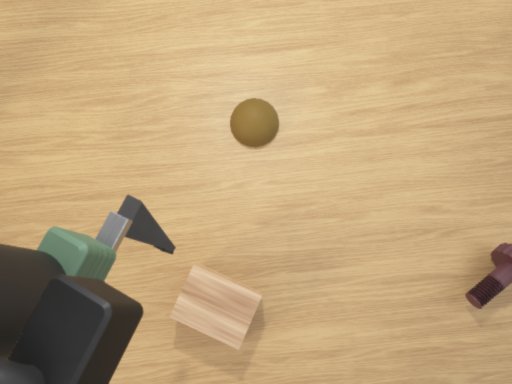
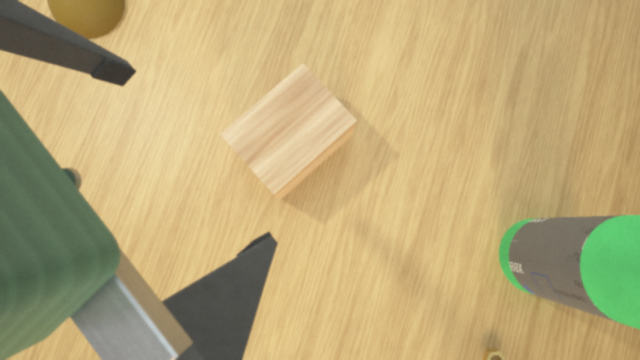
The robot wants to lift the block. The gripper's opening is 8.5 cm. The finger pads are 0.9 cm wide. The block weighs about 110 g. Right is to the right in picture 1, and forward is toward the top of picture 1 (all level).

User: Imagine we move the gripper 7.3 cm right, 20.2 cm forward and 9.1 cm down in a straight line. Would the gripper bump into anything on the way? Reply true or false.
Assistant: false
